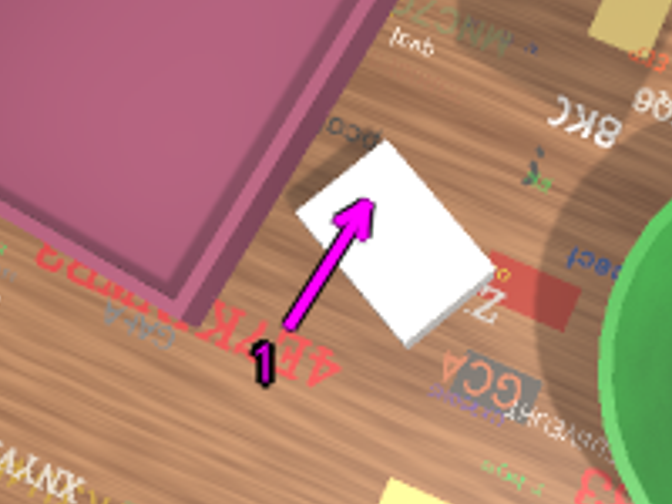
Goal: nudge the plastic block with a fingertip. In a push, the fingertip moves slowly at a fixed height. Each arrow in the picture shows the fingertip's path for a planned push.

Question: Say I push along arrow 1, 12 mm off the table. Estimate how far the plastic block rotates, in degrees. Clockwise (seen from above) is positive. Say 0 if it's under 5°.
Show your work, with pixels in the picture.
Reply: The push goes from (289, 325) to (365, 205).
In the picture, it goes mostly up.
The center of mass is at (397, 247).
The push's line passes left of the center of mass.
Pushing up, left of the center of mass, turns it clockwise.
Answer: 36
